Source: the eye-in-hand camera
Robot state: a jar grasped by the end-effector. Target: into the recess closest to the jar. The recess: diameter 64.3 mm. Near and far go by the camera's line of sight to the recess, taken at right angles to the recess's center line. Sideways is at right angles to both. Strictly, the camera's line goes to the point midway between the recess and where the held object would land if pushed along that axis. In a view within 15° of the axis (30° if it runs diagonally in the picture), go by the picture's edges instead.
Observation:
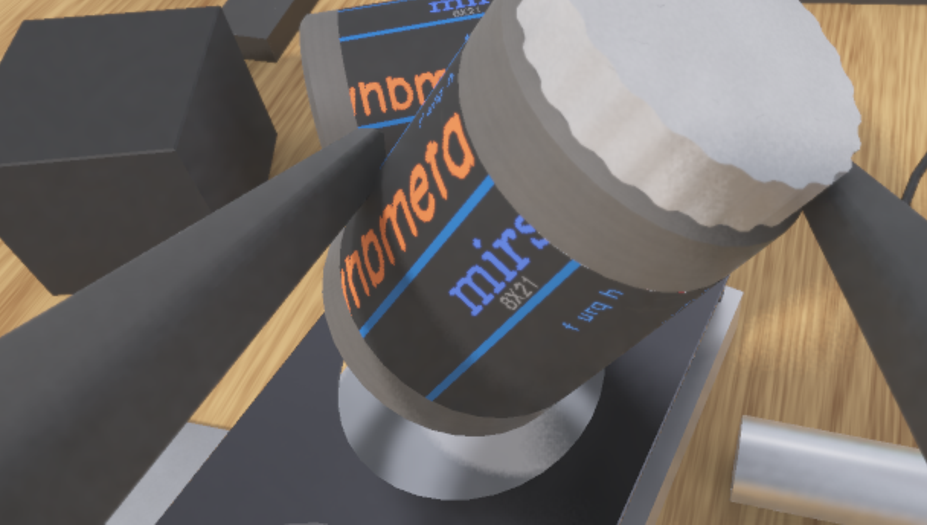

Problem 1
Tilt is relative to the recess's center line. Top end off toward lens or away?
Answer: toward
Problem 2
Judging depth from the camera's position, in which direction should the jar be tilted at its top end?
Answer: Away from the camera's position
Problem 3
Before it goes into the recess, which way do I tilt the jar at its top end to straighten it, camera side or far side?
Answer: Far side
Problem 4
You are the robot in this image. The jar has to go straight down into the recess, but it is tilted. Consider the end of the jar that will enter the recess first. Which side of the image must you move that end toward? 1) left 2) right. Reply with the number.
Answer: 2
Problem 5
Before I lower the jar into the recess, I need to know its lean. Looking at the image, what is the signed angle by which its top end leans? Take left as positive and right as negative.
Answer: -31°
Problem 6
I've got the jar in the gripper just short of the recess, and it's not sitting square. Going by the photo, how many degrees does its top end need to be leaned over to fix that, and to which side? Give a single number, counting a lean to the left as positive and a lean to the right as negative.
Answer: 31°
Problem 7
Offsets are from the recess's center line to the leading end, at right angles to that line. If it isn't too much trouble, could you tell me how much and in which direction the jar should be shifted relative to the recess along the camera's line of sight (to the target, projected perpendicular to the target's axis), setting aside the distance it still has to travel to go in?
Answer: 2.9 mm toward the camera
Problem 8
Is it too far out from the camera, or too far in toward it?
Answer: Too far out from the camera, 2.9 mm.
